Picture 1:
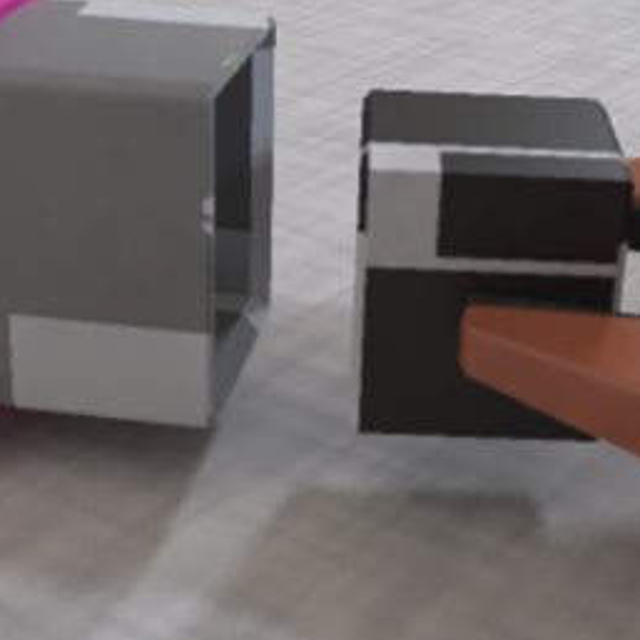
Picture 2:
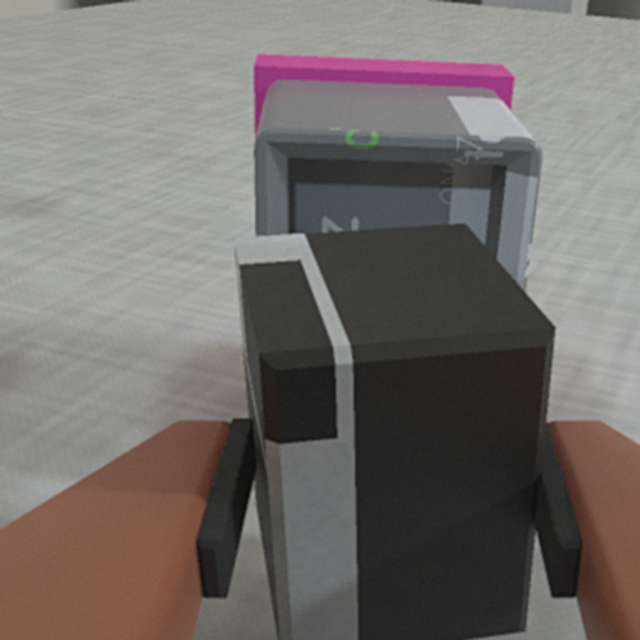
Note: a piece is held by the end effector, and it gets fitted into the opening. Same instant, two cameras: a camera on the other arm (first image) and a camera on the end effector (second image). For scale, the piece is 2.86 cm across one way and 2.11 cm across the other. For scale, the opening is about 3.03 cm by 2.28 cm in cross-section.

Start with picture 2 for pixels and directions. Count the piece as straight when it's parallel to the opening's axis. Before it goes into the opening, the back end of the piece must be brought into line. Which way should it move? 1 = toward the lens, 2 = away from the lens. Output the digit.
1

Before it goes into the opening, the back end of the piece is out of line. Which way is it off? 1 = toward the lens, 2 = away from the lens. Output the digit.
2

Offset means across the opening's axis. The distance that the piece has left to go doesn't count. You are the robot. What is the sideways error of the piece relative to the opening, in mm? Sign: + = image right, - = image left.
-5 mm

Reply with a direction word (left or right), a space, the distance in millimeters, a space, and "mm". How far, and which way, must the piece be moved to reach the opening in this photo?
right 5 mm

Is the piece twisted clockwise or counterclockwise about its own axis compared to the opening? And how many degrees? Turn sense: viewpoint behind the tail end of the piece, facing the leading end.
3 degrees counterclockwise

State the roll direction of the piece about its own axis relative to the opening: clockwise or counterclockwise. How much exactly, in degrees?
3 degrees counterclockwise

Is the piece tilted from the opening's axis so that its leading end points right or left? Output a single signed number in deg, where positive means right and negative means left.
-8

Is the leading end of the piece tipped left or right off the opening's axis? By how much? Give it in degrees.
8 degrees left

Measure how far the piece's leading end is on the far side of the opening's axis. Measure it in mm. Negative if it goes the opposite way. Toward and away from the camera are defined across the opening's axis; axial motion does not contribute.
1
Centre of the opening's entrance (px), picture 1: [245, 213]
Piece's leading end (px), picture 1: [355, 255]
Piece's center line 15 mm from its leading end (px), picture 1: [501, 261]
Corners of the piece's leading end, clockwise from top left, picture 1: [362, 100], [352, 323], [348, 419], [358, 173]
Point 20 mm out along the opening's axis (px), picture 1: [433, 230]
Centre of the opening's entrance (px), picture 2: [391, 306]
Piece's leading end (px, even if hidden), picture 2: [352, 369]
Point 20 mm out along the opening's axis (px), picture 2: [406, 389]
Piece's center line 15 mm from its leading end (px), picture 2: [383, 445]
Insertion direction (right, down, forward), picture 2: [-0.06, -0.51, 0.86]
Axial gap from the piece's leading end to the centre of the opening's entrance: 13 mm
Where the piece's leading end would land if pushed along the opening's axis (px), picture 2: [349, 319]
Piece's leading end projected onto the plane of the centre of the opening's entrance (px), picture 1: [235, 244]

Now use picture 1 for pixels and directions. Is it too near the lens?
Yes
